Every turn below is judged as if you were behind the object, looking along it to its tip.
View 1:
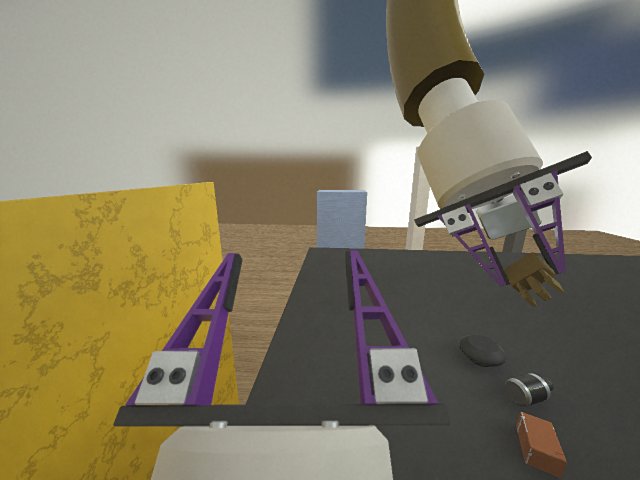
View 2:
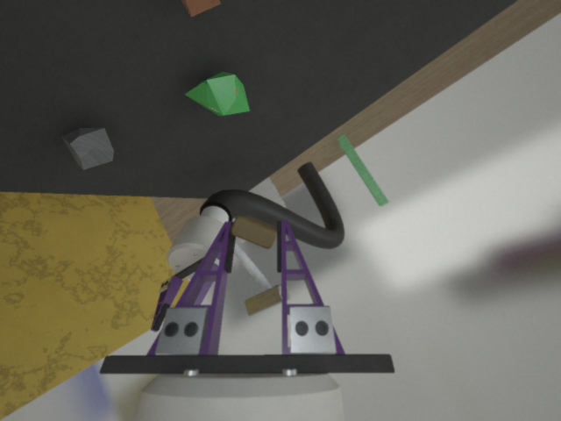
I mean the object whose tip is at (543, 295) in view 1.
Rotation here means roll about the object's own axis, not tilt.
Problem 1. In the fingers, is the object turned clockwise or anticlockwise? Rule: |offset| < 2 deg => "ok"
Clockwise

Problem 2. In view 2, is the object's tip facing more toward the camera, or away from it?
Away
